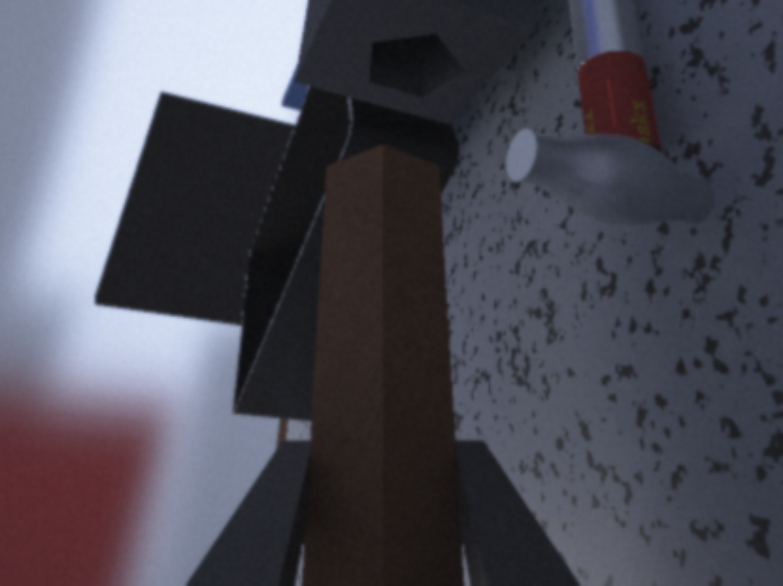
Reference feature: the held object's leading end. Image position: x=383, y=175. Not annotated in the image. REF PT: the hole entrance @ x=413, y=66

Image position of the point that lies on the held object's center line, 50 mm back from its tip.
x=383, y=332
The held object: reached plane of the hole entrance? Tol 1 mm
no
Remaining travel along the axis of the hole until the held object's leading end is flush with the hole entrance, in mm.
46 mm
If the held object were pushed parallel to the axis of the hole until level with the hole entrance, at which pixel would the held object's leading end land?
x=388, y=66
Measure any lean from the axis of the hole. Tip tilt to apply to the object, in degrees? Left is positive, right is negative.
-2.6°
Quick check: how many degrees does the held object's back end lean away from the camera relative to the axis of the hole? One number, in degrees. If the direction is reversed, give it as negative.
-0.1
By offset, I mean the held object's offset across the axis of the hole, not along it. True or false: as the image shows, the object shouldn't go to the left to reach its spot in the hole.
True
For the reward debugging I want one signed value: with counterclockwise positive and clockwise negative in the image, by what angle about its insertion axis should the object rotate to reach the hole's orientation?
-21.8°
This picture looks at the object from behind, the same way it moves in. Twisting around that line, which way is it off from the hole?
Counterclockwise.
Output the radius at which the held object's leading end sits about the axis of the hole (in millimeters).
9 mm
